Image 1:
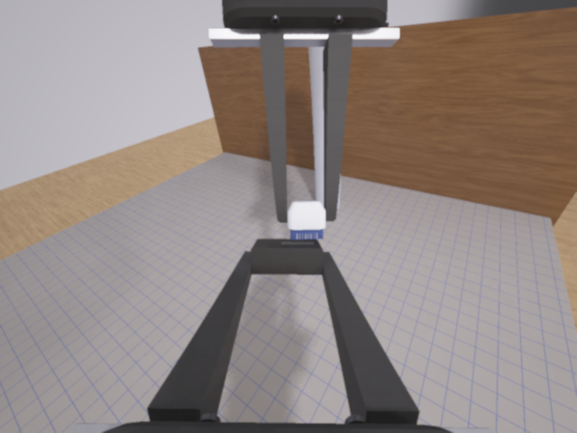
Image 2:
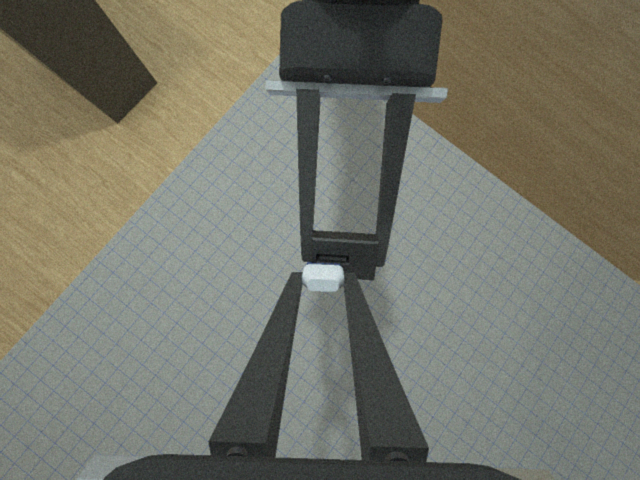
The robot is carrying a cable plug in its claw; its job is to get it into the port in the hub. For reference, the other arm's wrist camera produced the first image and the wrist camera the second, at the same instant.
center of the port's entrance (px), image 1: [298, 243]
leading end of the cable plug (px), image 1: [306, 238]
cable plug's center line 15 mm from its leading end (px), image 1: [306, 215]
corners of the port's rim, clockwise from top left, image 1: [281, 241], [314, 242], [315, 244], [281, 244]
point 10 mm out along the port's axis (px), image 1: [298, 227]
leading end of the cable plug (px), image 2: [323, 267]
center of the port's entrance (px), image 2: [332, 259]
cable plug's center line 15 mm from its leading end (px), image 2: [323, 278]
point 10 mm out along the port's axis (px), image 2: [332, 266]
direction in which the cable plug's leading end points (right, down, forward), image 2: [0.02, -0.32, 0.95]
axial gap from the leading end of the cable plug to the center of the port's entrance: 2.1 mm
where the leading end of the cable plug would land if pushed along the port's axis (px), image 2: [323, 266]
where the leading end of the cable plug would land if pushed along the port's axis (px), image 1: [306, 241]
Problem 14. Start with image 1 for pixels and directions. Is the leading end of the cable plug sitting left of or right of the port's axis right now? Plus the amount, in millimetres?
5.4 mm right
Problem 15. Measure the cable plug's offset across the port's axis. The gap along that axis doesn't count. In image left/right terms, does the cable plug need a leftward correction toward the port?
Yes
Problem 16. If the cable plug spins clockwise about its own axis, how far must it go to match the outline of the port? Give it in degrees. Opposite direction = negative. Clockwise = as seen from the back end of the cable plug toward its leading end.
+1
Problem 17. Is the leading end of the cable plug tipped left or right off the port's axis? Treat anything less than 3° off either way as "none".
none
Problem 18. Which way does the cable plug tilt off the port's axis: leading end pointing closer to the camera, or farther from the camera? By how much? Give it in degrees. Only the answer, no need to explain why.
2° farther
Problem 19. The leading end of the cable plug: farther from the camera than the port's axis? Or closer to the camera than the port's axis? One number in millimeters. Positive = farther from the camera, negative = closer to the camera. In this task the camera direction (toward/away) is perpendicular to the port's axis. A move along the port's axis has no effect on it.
+5.7
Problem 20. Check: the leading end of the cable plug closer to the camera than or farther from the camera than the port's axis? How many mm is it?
5.7 mm farther
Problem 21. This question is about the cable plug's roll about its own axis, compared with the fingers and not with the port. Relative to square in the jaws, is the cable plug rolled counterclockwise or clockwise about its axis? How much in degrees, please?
1° clockwise
